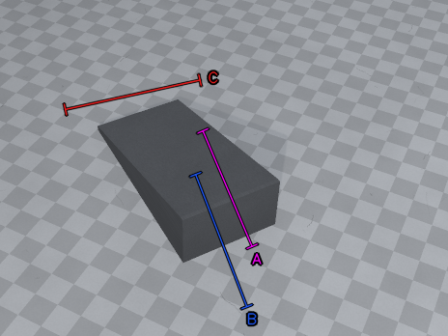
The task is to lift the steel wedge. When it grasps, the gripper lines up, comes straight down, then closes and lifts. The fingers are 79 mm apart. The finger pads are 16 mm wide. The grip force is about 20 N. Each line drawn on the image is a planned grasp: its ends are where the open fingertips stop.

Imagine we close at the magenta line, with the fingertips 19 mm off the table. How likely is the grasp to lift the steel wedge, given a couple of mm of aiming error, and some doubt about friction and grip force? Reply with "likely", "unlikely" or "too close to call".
unlikely
